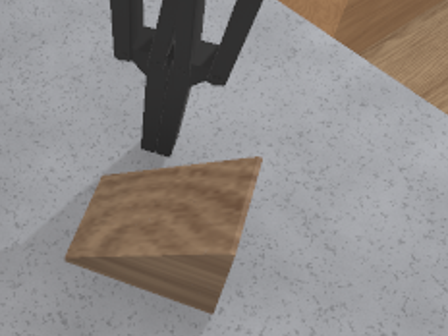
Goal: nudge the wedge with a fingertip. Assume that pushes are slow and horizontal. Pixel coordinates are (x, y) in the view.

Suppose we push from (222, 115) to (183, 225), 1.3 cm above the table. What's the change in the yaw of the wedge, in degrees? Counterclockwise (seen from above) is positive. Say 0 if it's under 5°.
0
